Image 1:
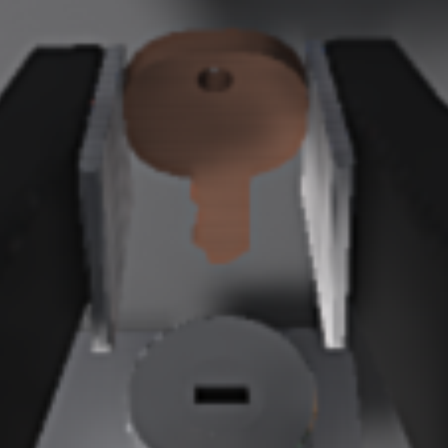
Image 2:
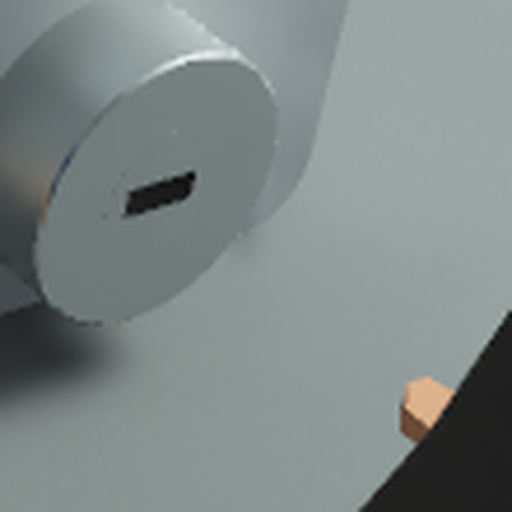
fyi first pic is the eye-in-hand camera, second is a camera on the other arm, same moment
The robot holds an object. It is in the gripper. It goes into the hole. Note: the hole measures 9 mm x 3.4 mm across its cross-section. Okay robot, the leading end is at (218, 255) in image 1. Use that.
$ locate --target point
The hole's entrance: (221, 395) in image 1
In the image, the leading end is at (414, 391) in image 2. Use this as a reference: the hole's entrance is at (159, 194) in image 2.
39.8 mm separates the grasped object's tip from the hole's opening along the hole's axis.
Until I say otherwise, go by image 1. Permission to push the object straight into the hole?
Yes. It's lined up and straight, so slide it straight in.
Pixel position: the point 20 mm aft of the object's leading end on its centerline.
(216, 159)
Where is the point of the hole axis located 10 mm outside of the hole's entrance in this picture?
(220, 364)
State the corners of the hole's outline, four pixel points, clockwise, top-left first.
(194, 386), (248, 385), (249, 403), (194, 405)
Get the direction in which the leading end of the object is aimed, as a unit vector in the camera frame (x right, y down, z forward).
[0.04, 0.66, 0.75]
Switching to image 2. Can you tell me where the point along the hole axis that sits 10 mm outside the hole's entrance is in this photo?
(219, 241)
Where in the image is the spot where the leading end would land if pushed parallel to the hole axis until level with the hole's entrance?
(160, 191)
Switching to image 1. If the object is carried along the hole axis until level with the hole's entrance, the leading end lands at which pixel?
(221, 397)
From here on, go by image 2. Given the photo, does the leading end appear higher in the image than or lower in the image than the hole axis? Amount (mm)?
0.3 mm higher
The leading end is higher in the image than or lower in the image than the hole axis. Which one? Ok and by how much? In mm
0.3 mm higher
